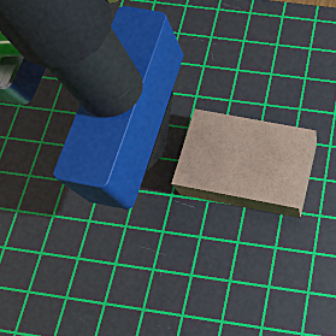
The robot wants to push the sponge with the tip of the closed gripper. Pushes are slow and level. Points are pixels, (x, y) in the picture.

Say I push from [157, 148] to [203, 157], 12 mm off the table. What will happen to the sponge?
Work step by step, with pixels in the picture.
In the picture, it goes mostly right.
The center of mass is at [247, 163].
The push's line passes through the center of mass.
Pushing right, through the center of mass, slides it with almost no turn.
Answer: It slides along with almost no turn.
